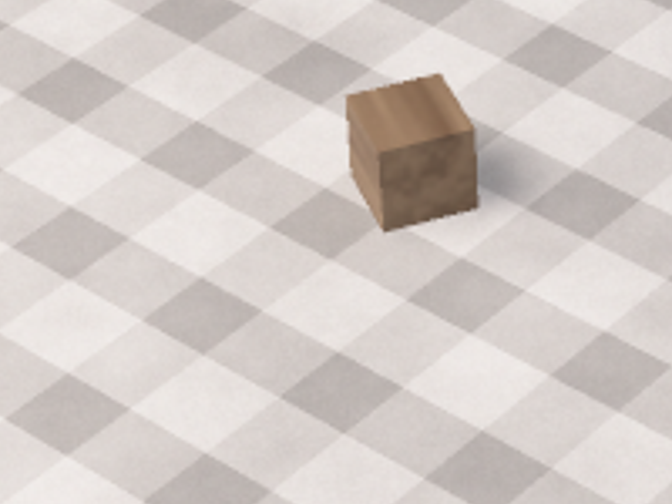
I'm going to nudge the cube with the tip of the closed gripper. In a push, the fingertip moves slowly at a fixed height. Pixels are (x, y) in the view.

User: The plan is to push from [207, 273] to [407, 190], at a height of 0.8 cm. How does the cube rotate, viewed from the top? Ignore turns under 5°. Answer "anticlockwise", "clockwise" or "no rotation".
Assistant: anticlockwise
